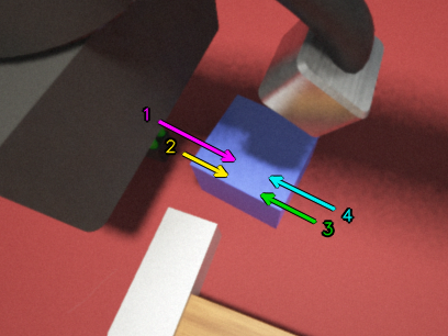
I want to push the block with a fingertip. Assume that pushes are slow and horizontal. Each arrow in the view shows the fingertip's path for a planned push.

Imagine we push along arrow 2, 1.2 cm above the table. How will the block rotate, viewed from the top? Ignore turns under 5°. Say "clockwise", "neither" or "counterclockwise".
counterclockwise
